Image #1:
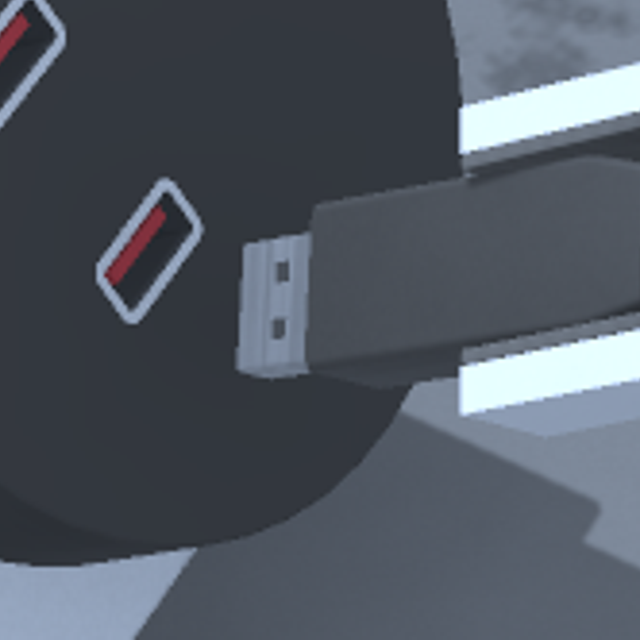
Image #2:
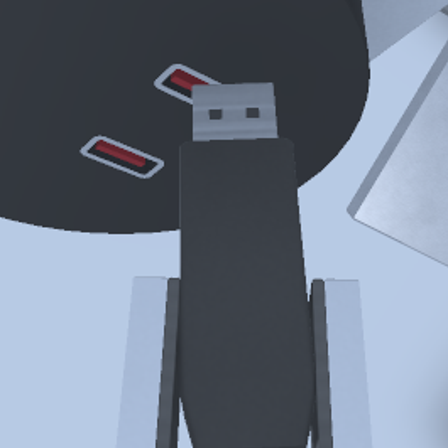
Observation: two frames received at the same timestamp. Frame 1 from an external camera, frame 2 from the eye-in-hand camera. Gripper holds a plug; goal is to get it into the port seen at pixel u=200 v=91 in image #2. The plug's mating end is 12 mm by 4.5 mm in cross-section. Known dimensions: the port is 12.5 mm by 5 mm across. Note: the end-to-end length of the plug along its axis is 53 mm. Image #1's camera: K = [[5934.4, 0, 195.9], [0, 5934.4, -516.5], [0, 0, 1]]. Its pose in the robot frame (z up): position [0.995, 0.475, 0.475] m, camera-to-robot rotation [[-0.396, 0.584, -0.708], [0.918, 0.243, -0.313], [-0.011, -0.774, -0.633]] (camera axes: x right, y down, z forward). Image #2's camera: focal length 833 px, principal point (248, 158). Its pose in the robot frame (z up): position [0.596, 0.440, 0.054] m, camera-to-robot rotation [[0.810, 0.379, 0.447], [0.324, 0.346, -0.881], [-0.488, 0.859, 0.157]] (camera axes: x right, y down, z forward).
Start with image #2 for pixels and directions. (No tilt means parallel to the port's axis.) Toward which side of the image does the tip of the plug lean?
Left
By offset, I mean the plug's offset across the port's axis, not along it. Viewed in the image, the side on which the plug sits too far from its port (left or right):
Right
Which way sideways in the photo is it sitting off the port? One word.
right
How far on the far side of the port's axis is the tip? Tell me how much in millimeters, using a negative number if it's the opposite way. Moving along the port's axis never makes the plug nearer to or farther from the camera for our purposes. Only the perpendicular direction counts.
-8
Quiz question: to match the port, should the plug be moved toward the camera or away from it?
Away from it
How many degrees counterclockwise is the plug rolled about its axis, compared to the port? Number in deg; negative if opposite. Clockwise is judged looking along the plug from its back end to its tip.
38.4
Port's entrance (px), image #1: (149, 250)
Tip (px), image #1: (256, 311)
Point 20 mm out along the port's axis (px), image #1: (300, 219)
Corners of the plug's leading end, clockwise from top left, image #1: (242, 243), (277, 252), (270, 379), (234, 371)
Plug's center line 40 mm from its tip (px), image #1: (565, 260)
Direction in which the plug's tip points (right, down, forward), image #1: [-0.68, 0.21, 0.71]
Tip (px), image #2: (232, 92)
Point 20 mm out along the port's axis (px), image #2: (198, 195)
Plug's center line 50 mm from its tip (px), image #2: (249, 428)
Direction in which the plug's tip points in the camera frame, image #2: [-0.05, -0.83, 0.55]
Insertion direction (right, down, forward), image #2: [-0.02, -0.82, 0.57]
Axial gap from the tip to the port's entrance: 7 mm
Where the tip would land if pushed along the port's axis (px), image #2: (232, 58)
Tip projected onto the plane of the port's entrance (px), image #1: (206, 321)
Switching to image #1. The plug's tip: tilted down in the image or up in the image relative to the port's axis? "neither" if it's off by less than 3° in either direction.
neither
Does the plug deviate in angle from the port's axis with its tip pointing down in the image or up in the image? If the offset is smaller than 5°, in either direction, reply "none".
none
